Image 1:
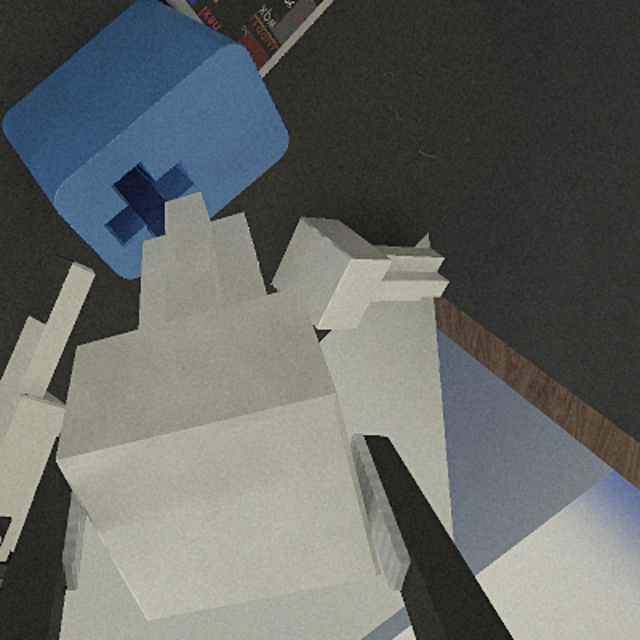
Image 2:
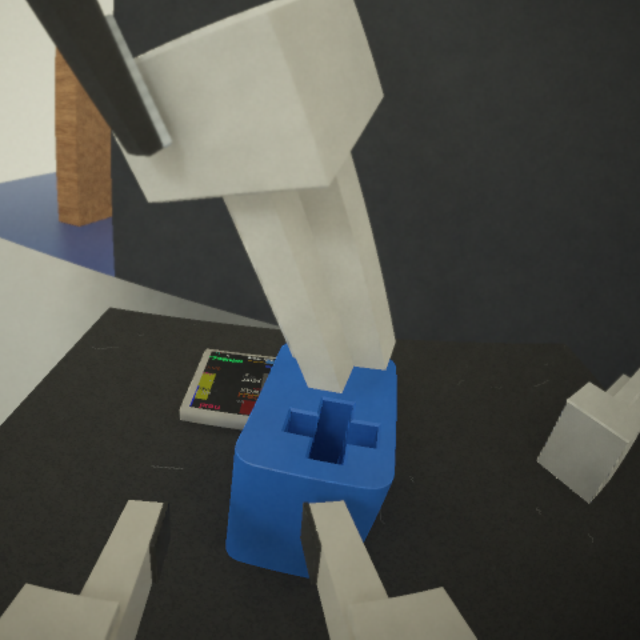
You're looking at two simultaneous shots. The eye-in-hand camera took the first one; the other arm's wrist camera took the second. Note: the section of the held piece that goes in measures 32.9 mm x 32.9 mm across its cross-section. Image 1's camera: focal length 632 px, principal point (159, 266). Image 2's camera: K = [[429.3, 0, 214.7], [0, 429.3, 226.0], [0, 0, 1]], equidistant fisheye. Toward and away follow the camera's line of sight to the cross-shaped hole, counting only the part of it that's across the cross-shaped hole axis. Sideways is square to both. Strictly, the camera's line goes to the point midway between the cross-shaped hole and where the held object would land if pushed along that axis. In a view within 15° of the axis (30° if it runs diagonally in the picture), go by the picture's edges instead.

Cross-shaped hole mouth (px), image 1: (152, 204)
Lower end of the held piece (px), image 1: (197, 240)
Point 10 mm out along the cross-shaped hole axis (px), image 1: (164, 218)
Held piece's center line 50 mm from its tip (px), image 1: (208, 333)
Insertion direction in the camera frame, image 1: [-0.44, -0.53, 0.72]
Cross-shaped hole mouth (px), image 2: (333, 428)
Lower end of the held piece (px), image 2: (344, 352)
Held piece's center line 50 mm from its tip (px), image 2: (303, 228)
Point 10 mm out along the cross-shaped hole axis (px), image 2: (338, 407)
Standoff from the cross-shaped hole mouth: 31 mm
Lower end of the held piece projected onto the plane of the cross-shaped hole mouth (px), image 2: (328, 422)
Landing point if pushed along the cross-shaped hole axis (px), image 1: (155, 196)
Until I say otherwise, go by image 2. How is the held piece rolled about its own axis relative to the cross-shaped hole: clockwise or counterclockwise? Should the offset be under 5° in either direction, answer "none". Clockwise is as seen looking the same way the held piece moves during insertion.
Clockwise
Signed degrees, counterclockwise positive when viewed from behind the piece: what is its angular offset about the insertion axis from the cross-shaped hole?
-15
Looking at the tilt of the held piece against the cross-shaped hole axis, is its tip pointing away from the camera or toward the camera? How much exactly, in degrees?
Away, 19°
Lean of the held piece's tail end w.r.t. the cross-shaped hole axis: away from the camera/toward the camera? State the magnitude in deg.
Toward, 19°
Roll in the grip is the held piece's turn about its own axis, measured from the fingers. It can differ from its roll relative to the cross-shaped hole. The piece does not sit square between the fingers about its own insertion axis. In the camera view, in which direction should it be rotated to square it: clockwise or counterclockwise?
Clockwise
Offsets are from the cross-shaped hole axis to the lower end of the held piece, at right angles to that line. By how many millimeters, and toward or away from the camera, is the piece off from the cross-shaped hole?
3 mm away from the camera.
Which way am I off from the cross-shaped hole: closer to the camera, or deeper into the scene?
Deeper into the scene.
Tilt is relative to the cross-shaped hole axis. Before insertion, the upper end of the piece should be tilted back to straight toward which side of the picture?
Right
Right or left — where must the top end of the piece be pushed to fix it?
It must be pushed to the right.
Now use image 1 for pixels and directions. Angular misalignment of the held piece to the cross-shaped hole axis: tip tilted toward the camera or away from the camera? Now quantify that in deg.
Away, 21°
